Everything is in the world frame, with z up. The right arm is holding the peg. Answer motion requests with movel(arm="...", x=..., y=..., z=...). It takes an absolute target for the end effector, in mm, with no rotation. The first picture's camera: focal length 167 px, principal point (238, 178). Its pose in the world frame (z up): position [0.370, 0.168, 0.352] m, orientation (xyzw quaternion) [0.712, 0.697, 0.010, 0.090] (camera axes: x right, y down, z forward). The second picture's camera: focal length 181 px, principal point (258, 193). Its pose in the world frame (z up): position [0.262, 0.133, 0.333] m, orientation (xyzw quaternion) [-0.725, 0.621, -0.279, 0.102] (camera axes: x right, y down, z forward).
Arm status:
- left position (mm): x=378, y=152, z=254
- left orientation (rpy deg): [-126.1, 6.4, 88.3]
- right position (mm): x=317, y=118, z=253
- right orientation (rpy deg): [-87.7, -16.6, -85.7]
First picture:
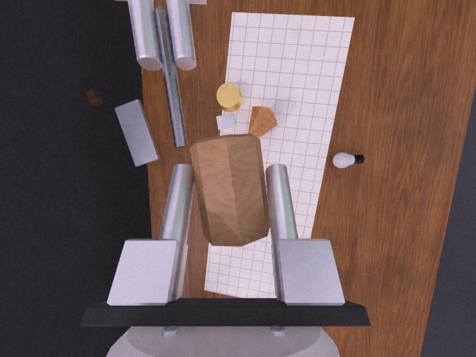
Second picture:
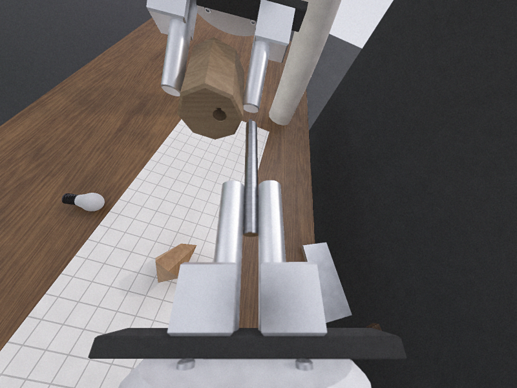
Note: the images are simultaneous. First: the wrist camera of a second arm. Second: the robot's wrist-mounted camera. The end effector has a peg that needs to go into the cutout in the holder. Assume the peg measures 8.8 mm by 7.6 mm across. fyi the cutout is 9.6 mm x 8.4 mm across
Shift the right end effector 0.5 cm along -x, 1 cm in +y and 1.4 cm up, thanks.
movel(arm="right", x=312, y=128, z=267)
